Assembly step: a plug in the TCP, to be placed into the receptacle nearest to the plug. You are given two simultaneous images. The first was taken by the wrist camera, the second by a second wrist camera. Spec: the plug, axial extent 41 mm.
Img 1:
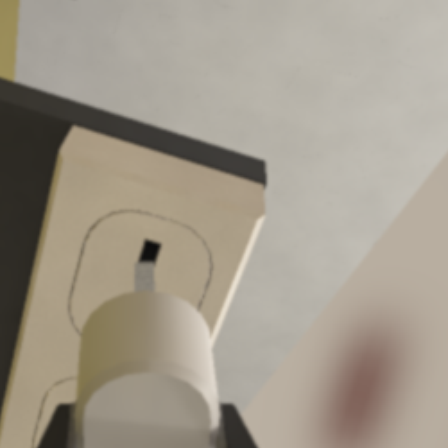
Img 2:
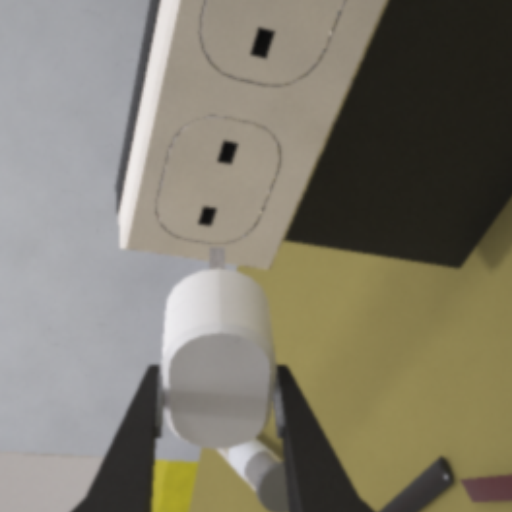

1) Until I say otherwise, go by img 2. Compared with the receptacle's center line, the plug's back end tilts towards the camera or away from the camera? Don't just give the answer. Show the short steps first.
Leading end at (216, 291)
30 mm back along its center line: (217, 363)
If it were straight, that would be at (231, 371)
The difference has a component of 10.3 px towards the camera
At about 2.68 px/mm, that's 10.3 / 2.68 = 3.8 mm
Its back end leans asin(3.8 / 30) = 7° that way, so its leading end points away from the camera
So: towards

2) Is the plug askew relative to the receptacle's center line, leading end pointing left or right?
right

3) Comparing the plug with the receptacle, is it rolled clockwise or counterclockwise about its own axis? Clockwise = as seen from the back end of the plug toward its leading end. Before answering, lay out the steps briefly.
Across its leading end, its midline runs from (208, 291) to (223, 291)
Matched to the receptacle, that would run from (209, 289) to (223, 292)
So it's rolled about 15° counterclockwise
So: counterclockwise

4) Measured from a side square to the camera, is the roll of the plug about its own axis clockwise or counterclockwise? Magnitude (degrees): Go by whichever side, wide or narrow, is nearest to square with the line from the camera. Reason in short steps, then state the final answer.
Across its leading end, its midline runs from (208, 291) to (223, 291)
Square to the camera, that would run from (208, 291) to (223, 290)
So it's rolled about 2° clockwise
So: clockwise, 2 deg

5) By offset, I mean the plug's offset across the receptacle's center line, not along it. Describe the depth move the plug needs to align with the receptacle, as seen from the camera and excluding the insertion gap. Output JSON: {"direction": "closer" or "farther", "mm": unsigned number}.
{"direction": "closer", "mm": 10.3}

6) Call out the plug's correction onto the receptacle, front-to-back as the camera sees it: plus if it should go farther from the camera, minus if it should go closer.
-10.3 mm

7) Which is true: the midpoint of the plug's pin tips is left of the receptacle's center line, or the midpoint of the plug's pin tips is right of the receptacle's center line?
left

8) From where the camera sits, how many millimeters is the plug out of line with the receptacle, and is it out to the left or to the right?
6.5 mm, to the left

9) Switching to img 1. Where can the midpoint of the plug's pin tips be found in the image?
(143, 316)

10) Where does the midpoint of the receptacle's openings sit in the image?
(138, 289)

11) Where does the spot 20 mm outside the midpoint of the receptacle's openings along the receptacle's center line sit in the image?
(129, 327)

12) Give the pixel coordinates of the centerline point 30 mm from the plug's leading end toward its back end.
(145, 409)

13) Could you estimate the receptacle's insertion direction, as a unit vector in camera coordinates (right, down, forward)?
[0.11, -0.59, 0.80]

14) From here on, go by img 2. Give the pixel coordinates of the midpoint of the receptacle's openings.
(217, 185)

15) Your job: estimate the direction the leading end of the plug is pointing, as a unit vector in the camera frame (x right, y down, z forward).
[0.00, -0.68, 0.74]

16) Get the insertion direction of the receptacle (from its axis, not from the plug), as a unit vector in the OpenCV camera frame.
[-0.11, -0.75, 0.65]

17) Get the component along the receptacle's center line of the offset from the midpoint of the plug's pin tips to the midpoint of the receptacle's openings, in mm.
34.2 mm

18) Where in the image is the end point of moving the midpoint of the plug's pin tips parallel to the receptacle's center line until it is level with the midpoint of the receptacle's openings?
(202, 218)

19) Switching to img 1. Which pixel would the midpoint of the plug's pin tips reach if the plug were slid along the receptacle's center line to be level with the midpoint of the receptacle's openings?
(156, 250)

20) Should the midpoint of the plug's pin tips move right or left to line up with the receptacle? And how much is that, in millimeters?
left, 2.5 mm

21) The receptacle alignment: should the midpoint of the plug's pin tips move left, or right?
left
